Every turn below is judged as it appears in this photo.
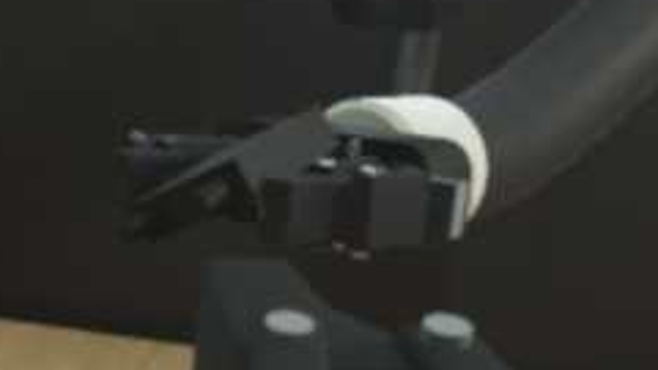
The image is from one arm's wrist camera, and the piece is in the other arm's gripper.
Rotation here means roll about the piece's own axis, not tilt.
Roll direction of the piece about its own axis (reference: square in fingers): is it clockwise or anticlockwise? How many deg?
26° anticlockwise
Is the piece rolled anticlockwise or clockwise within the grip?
anticlockwise
